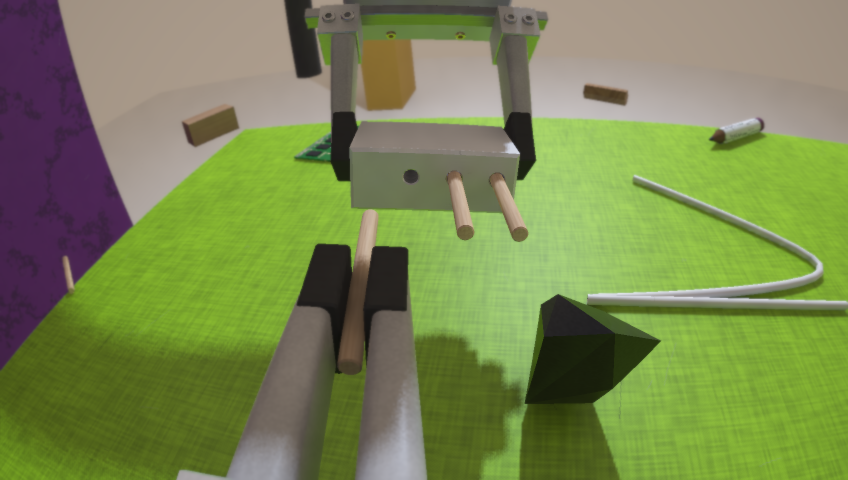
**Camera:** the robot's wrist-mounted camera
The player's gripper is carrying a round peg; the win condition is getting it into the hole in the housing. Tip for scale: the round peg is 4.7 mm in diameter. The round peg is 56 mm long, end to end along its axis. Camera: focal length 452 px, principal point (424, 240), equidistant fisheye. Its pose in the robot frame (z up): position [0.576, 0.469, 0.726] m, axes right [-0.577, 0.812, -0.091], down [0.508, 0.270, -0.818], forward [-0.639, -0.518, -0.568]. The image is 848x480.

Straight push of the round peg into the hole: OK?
No. Tilt the round peg's back end 4.0 degrees toward the camera, pivoting on its tip. Shift the round peg 11 mm right and 2 mm toward the camera. Then push it straight in.
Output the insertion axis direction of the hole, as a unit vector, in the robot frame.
[-0.80, -0.60, -0.09]
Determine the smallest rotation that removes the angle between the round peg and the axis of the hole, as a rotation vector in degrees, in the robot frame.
[2, -3, 0]
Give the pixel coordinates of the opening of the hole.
(410, 177)
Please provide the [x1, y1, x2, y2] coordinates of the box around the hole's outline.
[403, 170, 418, 183]
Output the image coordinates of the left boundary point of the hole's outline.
(403, 176)
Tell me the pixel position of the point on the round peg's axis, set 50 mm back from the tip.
(352, 344)
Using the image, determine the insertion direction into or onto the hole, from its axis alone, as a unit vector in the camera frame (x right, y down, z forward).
[-0.02, -0.49, 0.87]
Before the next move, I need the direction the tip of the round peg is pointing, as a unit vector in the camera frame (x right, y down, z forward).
[-0.02, -0.55, 0.83]
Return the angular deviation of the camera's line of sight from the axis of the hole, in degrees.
21.3 degrees
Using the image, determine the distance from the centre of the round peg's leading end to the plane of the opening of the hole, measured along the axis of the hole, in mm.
29 mm
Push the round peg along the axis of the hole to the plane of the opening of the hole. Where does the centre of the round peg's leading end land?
(378, 178)
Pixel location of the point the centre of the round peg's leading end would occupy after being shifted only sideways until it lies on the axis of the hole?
(409, 214)
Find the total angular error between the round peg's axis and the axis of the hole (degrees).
4.1 degrees
